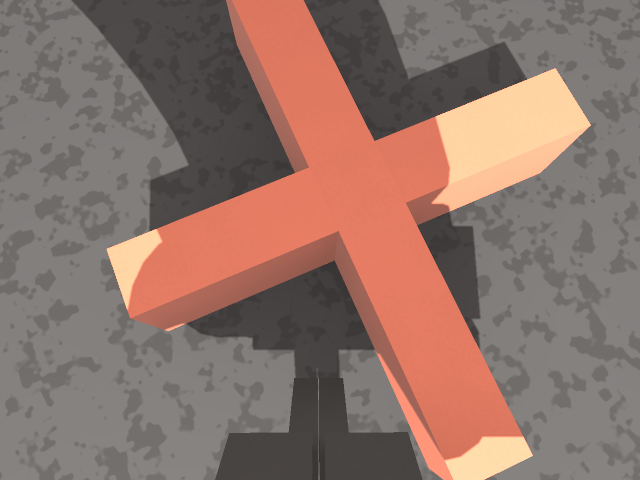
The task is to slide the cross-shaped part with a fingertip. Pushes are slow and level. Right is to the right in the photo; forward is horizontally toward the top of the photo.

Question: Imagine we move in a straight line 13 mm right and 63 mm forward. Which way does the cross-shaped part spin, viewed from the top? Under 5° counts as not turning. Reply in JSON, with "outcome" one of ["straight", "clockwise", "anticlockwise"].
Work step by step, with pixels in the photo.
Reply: The push goes from (318, 396) to (363, 165).
In the photo, it goes mostly up.
The center of mass is at (352, 205).
The push's line passes through the center of mass.
Pushing up, through the center of mass, slides it with almost no turn.
Answer: {"outcome": "straight"}
